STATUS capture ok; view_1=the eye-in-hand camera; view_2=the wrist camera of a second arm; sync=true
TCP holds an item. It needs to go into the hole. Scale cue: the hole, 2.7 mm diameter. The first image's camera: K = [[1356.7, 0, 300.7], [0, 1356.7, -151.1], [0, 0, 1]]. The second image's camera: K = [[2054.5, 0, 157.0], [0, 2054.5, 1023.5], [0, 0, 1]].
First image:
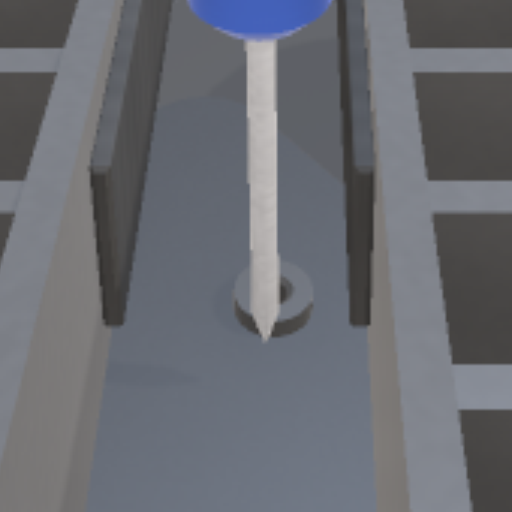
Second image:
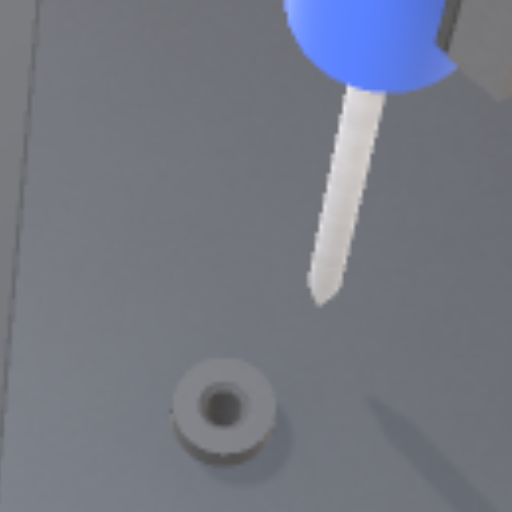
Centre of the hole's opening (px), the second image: (224, 405)
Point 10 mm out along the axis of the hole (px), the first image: (276, 211)
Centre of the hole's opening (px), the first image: (273, 289)
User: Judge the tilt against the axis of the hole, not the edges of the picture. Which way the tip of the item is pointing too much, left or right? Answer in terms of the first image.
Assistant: It points too much to the right.
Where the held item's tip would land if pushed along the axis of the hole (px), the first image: (264, 368)
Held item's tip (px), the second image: (319, 303)
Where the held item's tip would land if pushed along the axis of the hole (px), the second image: (314, 328)
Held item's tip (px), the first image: (265, 340)
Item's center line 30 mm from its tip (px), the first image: (261, 56)
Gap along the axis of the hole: 3.6 mm
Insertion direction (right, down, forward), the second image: [-0.02, 0.16, 0.99]
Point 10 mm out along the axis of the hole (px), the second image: (232, 337)
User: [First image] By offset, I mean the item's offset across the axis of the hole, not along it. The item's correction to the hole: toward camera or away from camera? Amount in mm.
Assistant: Away from camera, 8.9 mm.
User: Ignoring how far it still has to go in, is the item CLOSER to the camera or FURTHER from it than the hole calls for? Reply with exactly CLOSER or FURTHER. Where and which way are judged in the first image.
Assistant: CLOSER
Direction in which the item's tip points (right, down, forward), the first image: [0.00, 0.89, 0.46]
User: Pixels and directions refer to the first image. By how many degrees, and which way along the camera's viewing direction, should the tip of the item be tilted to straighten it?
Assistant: 2.3° away from the camera
